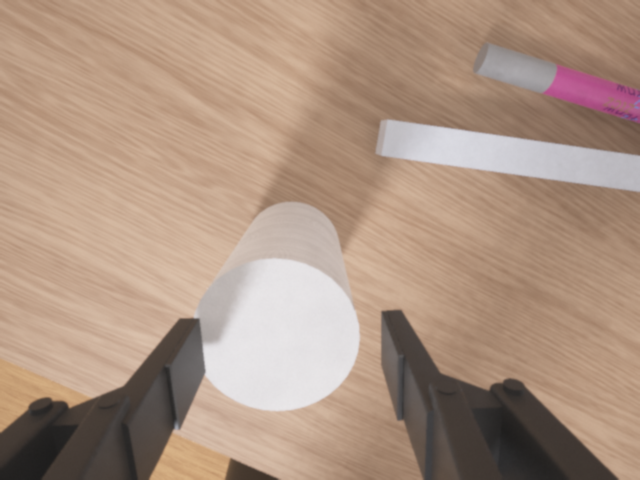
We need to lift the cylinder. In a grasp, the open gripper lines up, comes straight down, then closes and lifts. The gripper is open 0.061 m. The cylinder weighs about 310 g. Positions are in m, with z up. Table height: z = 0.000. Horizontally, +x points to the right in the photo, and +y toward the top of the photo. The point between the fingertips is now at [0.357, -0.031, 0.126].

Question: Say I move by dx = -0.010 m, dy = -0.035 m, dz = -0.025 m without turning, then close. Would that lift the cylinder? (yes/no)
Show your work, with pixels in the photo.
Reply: Open fingertips: [200, 391] and [344, 385]
Their height above the table: 0.101 m
Way in: clear.
The fingers overlap it by 0.018 m from their tips.
They only catch its edge, so the first finger pushes it aside.
Answer: no

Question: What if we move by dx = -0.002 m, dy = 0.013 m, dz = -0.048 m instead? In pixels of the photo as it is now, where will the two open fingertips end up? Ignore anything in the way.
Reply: [224, 266] and [360, 260]

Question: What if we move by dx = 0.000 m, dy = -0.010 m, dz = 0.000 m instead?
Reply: [205, 370] and [379, 363]
